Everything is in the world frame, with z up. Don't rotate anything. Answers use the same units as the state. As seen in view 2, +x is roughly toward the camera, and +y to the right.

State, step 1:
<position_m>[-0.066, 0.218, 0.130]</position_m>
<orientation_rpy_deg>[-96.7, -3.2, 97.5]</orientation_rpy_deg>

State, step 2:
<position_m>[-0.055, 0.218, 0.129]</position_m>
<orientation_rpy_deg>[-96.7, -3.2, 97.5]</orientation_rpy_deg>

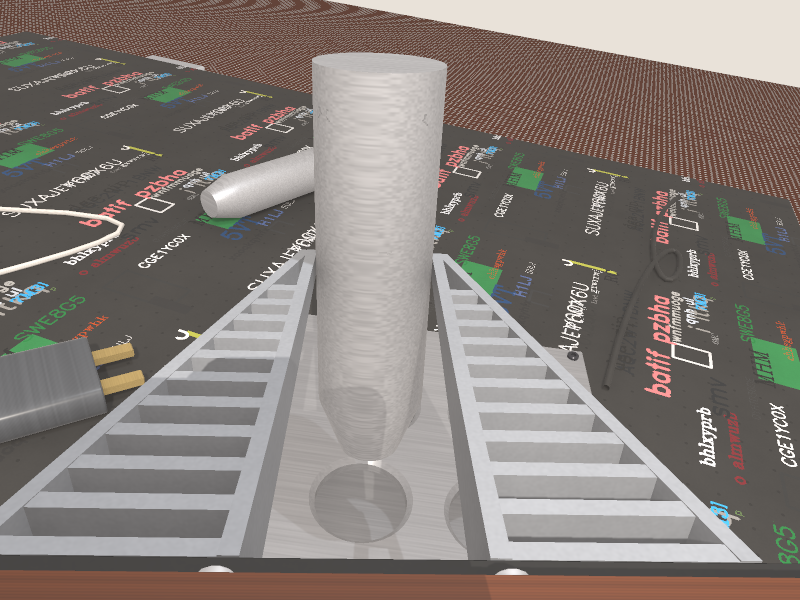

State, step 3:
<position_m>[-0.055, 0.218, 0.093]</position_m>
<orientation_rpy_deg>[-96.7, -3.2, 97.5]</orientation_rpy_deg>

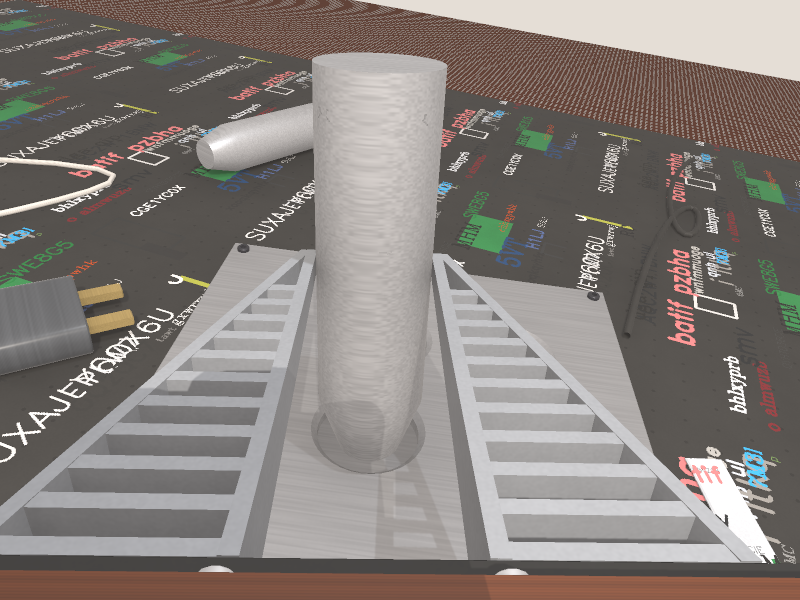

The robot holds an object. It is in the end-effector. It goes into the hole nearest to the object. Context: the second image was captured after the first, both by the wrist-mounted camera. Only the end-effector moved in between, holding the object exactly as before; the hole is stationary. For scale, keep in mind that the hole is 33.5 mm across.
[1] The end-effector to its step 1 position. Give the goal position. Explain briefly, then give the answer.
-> Now at [-0.055, 0.218, 0.093]
Move by [-0.011, 0.000, 0.037]
x: -0.055 - 0.011 = -0.066
y: 0.218 + 0.000 = 0.218
z: 0.093 + 0.037 = 0.130
So: [-0.066, 0.218, 0.130]

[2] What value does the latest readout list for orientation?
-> [-96.7, -3.2, 97.5]

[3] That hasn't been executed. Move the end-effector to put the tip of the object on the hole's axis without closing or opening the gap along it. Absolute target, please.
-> [-0.061, 0.217, 0.093]
